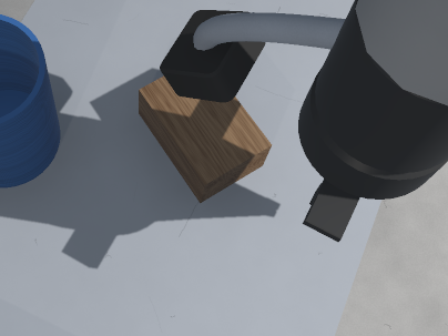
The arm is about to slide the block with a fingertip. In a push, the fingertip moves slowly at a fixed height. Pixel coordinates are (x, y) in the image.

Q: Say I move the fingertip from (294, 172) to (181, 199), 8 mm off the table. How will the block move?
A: It slides, and turns clockwise by about 15° (seen from above).
